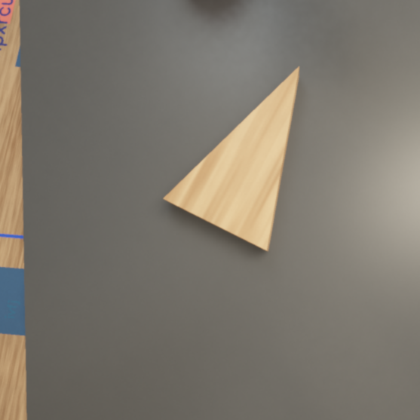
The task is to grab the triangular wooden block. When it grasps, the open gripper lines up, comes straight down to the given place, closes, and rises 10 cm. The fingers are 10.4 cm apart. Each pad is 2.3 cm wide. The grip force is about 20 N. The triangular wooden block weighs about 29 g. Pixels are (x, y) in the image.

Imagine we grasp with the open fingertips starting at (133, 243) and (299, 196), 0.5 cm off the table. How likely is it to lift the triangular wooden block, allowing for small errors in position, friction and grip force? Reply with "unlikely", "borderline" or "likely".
borderline
